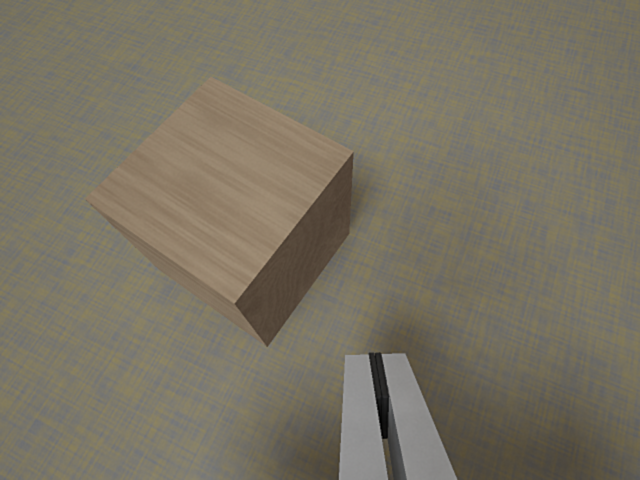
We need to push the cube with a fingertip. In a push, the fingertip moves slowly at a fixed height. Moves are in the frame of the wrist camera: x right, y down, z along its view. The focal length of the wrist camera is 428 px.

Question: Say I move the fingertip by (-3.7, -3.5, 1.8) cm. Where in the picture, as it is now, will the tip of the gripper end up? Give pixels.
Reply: (242, 235)

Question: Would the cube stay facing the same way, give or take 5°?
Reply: No.
